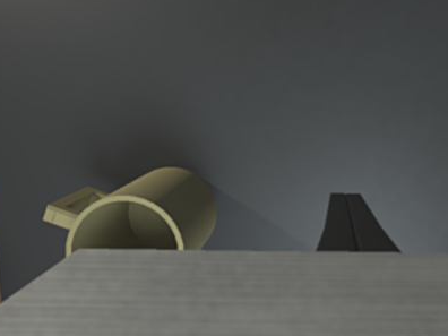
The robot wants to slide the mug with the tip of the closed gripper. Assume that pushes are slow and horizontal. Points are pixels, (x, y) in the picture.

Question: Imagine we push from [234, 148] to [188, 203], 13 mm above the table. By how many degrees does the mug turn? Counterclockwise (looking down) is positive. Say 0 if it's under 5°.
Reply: -11
